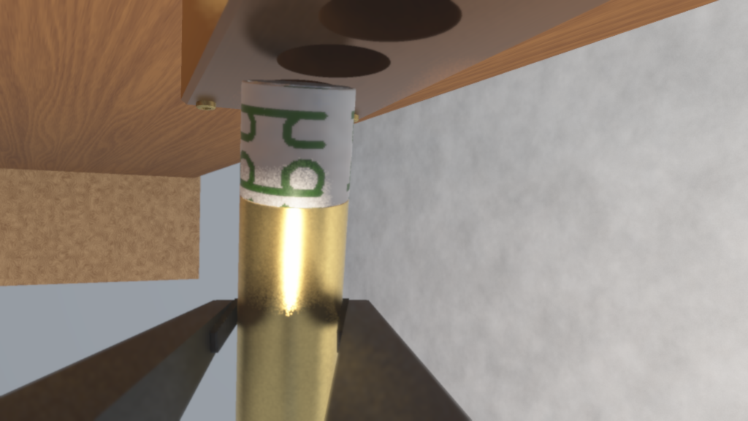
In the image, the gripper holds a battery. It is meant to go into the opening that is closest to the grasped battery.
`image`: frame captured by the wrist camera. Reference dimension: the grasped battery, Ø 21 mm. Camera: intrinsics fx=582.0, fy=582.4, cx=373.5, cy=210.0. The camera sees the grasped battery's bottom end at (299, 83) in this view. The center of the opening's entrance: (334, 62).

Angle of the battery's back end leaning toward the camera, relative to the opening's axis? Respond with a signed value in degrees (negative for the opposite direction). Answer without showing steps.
-16.3

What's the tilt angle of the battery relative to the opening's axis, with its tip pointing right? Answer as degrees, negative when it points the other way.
2.4

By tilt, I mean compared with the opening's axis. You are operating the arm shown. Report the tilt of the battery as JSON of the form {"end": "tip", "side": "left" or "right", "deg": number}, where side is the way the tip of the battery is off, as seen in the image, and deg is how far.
{"end": "tip", "side": "right", "deg": 2.4}

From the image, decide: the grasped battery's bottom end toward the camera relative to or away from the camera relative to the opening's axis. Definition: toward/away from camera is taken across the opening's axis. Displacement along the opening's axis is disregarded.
toward

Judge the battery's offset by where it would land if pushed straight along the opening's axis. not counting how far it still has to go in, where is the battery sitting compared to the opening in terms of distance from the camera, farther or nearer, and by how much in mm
nearer, 2.1 mm
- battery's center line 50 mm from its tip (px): (289, 331)
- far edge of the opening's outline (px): (332, 77)
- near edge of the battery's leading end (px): (297, 85)
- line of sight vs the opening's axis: 73.4 deg
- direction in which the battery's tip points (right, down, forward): [0.07, -0.97, -0.24]
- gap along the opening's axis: 4.7 mm
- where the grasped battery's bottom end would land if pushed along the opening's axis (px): (299, 58)
